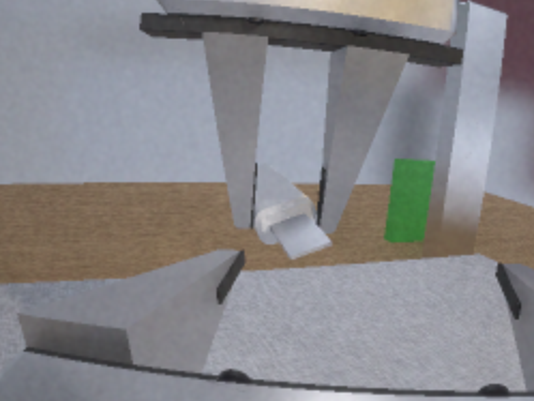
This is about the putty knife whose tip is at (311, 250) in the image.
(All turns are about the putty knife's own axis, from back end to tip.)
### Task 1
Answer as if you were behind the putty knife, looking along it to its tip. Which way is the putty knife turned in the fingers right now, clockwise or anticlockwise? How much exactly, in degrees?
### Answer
Clockwise, 21°

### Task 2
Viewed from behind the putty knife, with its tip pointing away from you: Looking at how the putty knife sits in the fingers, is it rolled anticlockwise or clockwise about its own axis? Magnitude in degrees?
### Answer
Clockwise, 21°

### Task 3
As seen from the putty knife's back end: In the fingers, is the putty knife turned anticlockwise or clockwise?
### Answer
Clockwise

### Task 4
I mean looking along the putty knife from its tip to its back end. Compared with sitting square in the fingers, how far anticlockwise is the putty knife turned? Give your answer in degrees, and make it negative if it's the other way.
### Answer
21
